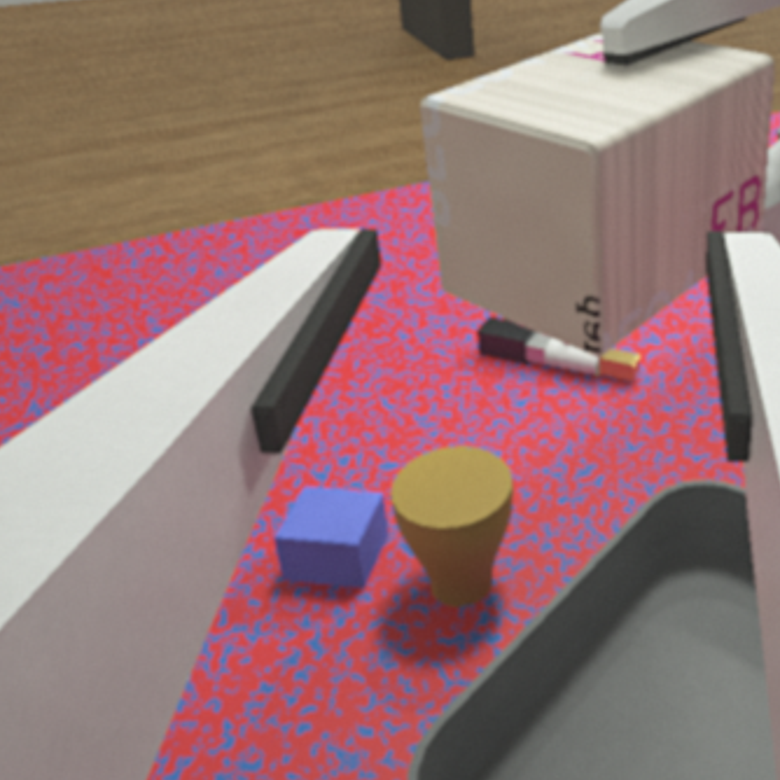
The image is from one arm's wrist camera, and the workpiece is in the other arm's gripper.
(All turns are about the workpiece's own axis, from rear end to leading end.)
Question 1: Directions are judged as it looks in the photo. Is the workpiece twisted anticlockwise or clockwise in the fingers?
Clockwise
